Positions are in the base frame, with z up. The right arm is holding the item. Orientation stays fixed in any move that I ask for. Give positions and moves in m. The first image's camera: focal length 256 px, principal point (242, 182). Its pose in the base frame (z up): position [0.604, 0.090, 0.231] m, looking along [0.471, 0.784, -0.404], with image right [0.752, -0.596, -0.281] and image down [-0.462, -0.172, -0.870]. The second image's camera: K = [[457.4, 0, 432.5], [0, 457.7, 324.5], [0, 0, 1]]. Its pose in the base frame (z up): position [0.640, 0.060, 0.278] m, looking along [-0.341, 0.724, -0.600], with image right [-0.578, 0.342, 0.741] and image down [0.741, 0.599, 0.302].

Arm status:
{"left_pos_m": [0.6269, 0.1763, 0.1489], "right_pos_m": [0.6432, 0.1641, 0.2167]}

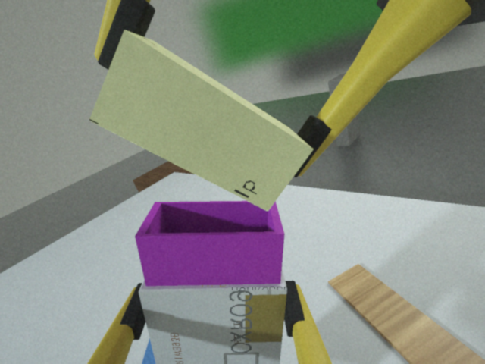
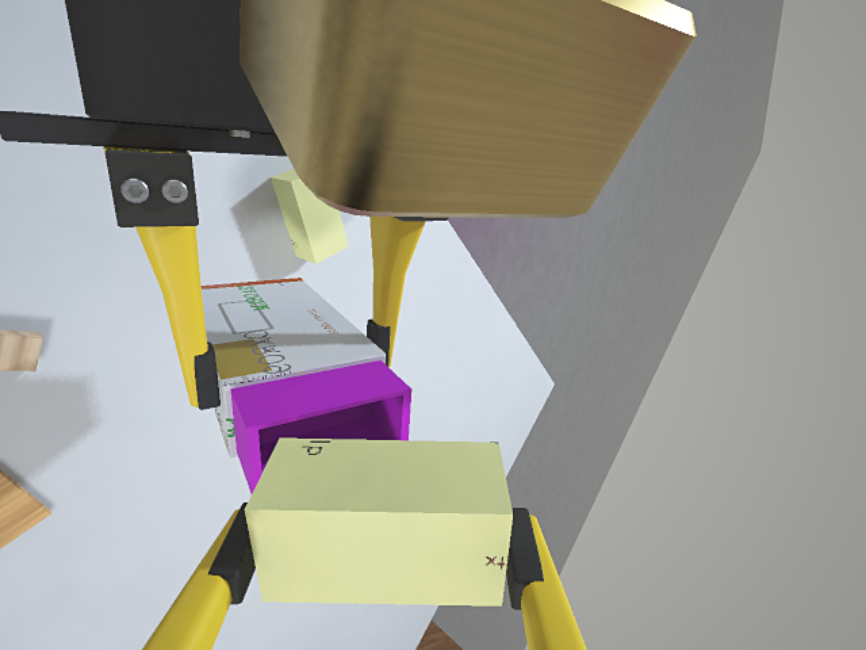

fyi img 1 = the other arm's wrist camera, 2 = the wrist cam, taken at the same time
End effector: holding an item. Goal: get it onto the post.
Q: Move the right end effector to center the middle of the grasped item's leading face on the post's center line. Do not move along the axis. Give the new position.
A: [0.6476, 0.1610, 0.2151]
